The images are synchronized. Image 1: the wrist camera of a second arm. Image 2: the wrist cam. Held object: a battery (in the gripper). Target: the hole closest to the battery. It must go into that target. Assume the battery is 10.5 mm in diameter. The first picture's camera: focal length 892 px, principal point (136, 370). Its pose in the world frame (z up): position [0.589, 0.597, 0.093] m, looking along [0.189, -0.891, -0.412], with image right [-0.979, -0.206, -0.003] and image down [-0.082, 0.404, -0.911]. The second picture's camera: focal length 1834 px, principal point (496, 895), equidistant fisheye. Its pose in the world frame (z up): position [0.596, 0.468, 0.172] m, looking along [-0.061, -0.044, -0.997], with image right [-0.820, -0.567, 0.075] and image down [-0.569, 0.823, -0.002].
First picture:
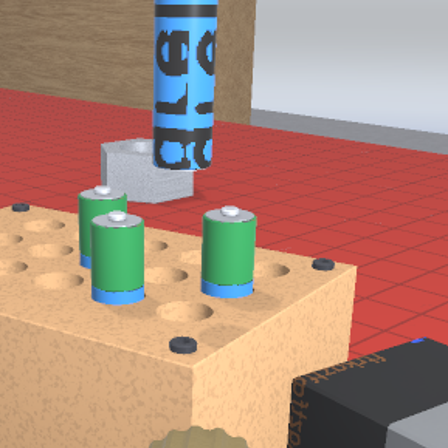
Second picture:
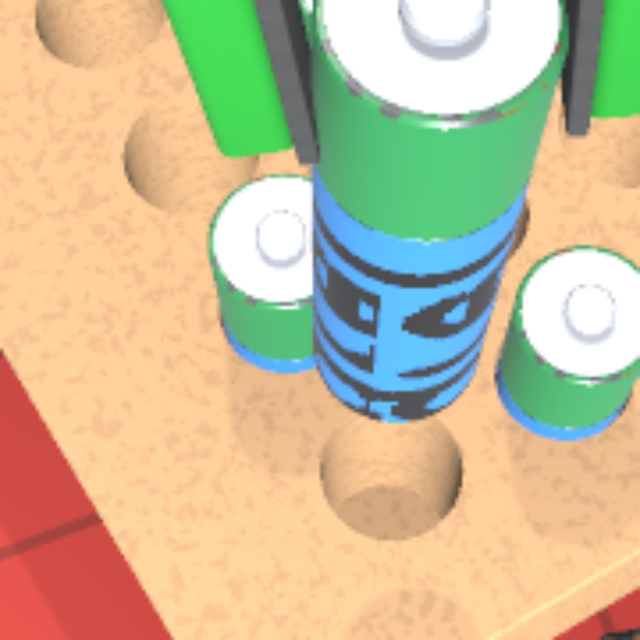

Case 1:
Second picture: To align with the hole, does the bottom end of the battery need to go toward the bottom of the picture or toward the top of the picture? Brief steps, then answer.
Lower end at (396, 345), hole at (391, 471)
Gap along the axis ≈ 27.1 mm
Pushed straight in, it lands at (388, 448)
Its miss has a component of 22.5 px toward the top of the picture
Scale that way ≈ 12.5 px/mm
Offset = 22.5 / 12.5 = 1.8 mm
Final answer: down
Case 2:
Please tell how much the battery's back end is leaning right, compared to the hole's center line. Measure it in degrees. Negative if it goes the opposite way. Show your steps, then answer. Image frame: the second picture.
Lower end at (396, 345)
30 mm back along its center line: (423, 149)
If it were straight, that would be at (410, 160)
The difference has a component of 12.1 px right
At about 21.25 px/mm, that's 12.1 / 21.25 = 0.6 mm
Its back end leans asin(0.6 / 30) = 1° that way, so its lower end points left
Final answer: 1
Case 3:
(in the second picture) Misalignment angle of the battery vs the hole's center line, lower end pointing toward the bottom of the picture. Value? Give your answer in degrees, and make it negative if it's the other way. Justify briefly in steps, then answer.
Lower end at (396, 345)
30 mm back along its center line: (423, 149)
If it were straight, that would be at (410, 160)
The difference has a component of 10.7 px toward the top of the picture
At about 19.01 px/mm, that's 10.7 / 19.01 = 0.6 mm
Its back end leans asin(0.6 / 30) = 1° that way, so its lower end points toward the bottom of the picture
Final answer: 1
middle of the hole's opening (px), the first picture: (184, 311)
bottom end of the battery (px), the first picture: (181, 166)
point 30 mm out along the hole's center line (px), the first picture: (187, 151)
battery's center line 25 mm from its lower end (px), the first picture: (185, 15)
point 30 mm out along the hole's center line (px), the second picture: (401, 359)
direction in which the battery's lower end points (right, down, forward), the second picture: [-0.09, 0.02, 1.00]
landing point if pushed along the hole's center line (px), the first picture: (179, 308)
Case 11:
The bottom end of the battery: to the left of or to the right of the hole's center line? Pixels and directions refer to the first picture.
left
